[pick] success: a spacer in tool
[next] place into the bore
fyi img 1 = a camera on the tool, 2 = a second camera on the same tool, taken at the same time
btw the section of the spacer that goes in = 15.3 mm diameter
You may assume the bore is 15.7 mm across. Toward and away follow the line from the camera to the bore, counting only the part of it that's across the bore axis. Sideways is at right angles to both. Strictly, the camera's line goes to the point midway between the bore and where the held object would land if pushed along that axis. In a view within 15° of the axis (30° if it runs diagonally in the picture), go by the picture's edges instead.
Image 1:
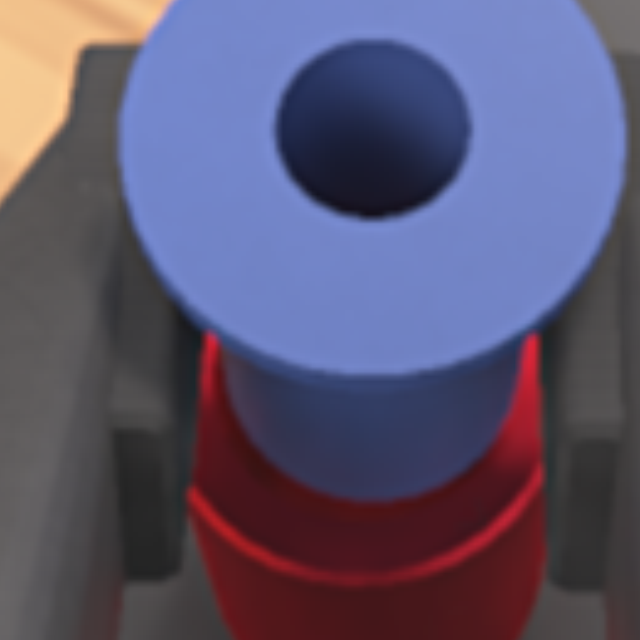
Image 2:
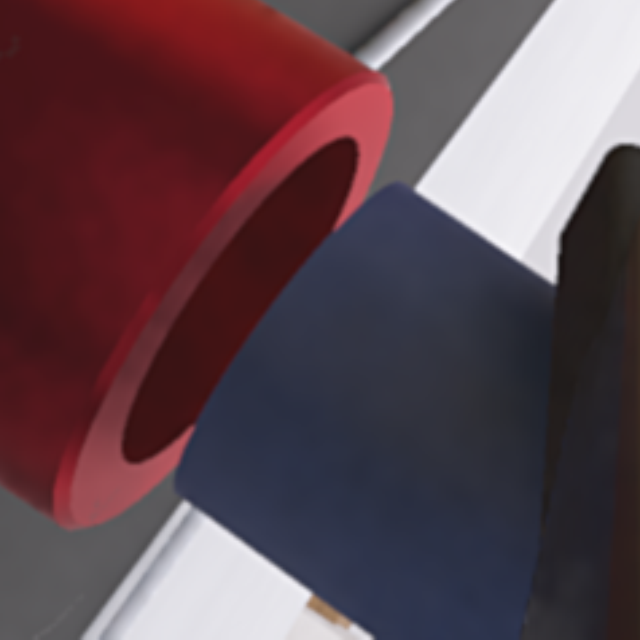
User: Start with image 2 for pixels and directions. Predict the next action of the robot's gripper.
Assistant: Tilt the spacer's rear end 2 degrees toward the top of the picture, pivoting on its leading end. Move the spacer 1 mm nearer to the camera. Then slide it straight in.
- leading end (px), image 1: x=373, y=350
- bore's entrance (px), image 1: x=361, y=371
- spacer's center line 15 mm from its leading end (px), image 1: x=373, y=244
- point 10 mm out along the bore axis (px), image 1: x=355, y=301
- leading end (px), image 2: x=299, y=332
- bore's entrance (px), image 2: x=251, y=294
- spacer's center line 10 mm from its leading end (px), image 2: x=491, y=467
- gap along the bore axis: 3 mm
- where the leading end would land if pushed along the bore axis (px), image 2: x=251, y=302
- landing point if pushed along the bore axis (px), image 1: x=374, y=367
